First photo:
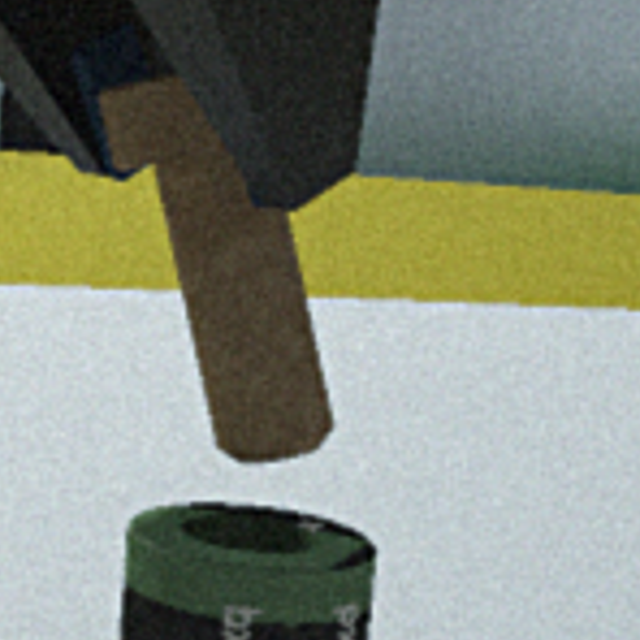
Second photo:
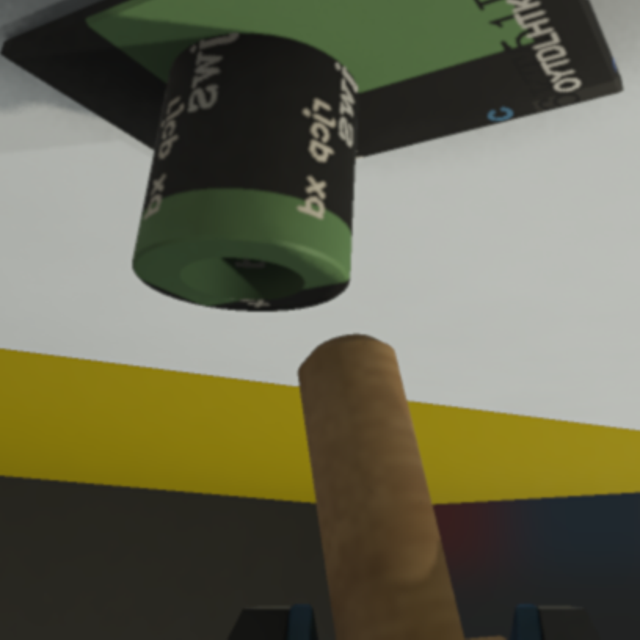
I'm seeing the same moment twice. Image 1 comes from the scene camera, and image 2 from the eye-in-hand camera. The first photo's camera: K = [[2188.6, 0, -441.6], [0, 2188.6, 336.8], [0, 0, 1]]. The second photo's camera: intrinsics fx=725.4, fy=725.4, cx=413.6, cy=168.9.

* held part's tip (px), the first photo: x=279, y=454
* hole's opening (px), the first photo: x=250, y=533
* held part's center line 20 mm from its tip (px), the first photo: x=239, y=278
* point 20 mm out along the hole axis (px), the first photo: x=266, y=343
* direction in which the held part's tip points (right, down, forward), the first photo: [0.23, 0.97, 0.05]
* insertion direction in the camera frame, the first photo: [-0.02, 0.98, 0.19]
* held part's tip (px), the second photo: x=344, y=350
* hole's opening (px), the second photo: x=243, y=280
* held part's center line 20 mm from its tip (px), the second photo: x=375, y=511
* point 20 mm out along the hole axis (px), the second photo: x=221, y=464
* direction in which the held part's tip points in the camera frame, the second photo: [-0.23, -0.76, 0.61]
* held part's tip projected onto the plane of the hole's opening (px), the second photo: x=345, y=316
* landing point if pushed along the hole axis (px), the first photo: x=275, y=494
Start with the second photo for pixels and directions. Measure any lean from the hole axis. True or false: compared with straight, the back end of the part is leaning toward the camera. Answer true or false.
true
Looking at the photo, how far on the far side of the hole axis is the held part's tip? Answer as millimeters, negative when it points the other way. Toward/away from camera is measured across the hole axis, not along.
12
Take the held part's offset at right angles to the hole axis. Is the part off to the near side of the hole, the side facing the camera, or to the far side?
far
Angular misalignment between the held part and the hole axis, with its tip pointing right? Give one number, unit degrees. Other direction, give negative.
-12
